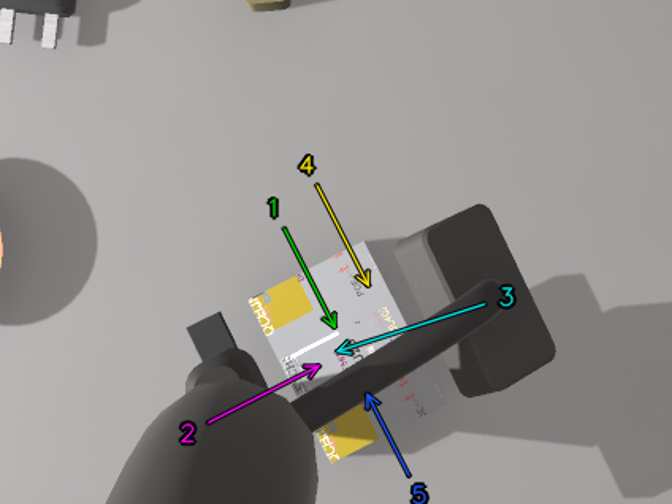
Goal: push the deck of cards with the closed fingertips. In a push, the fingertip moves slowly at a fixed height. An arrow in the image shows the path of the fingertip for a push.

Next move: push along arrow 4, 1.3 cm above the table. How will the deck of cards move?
It slides, and turns clockwise by about 15° (seen from above).

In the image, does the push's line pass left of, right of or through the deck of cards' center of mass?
Right of it

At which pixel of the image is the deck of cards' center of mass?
[347, 350]

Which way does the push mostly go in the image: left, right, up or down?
down
